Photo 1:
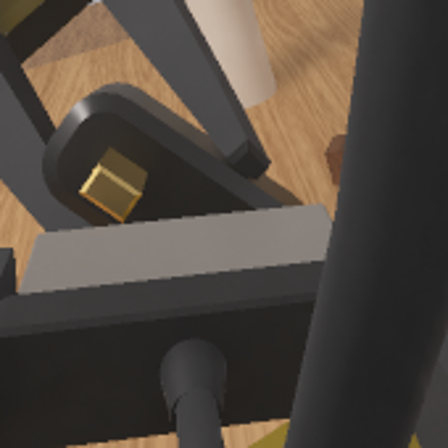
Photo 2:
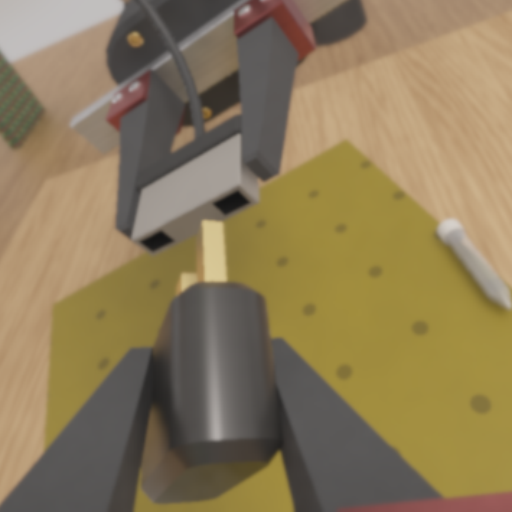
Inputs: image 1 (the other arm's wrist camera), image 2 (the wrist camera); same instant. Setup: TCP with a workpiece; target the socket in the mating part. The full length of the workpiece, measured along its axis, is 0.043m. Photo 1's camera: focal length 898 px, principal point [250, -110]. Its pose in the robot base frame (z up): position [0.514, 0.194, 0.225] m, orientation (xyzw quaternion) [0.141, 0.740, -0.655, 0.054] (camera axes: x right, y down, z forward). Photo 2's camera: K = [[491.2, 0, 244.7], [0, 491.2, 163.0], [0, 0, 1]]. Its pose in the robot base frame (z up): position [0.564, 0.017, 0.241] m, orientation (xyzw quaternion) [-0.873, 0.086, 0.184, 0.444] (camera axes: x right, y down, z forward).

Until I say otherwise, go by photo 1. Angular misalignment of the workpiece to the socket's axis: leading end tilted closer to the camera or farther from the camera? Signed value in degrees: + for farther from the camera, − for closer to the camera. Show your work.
Leading end at [186, 246]
30 mm back along its center line: [187, 197]
If it were straight, that would be at [179, 163]
The difference has a component of 33.6 px farther from the camera
At about 6.47 px/mm, that's 33.6 / 6.47 = 5.2 mm
Its tail end leans asin(5.2 / 30) = 10° that way, so its leading end points closer to the camera
=> -10

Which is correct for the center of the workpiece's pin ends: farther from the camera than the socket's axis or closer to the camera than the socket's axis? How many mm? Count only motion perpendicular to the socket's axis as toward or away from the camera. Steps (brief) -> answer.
Photo 1: leading end at [186, 246], socket at [185, 251]
Photo 2: leading end at [197, 255], socket at [192, 222]
Let g be the gap along the axis, d the offset away from photo 1's camera, and s the offset to the right in photo 1
s ≈ 0.2 mm
In photo 1 it looks 0.5 mm out along the axis: 0.4 g - 0.92 d = 0.5
In photo 2 it looks 6.9 mm out along the axis: 0.74 g + 0.49 d + 0.46 s = 6.9
Solving: g = 7.4 mm, d = 2.7 mm
=> 2.7 mm farther

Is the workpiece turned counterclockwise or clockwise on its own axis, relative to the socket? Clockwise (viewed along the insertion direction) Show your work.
Across its leading end, its midline runs from [88, 179] to [284, 314]
Matched to the socket, that would run from [66, 258] to [303, 234]
So it's rolled about 39° counterclockwise
=> Counterclockwise

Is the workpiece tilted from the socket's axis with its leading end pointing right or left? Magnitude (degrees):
1 degree left

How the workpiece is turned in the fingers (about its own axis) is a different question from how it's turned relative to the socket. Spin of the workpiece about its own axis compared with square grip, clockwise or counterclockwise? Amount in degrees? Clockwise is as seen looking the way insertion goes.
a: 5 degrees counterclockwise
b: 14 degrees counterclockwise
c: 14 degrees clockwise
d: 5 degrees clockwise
c
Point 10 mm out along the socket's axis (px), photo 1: [182, 216]
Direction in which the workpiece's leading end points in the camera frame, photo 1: [0.06, -0.14, -0.99]
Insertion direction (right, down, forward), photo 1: [0.10, 0.03, -0.99]
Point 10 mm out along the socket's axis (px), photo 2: [189, 257]
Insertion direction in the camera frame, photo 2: [-0.01, -0.65, 0.76]
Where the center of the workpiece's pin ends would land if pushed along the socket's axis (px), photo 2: [199, 229]
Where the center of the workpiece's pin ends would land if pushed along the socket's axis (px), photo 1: [188, 274]
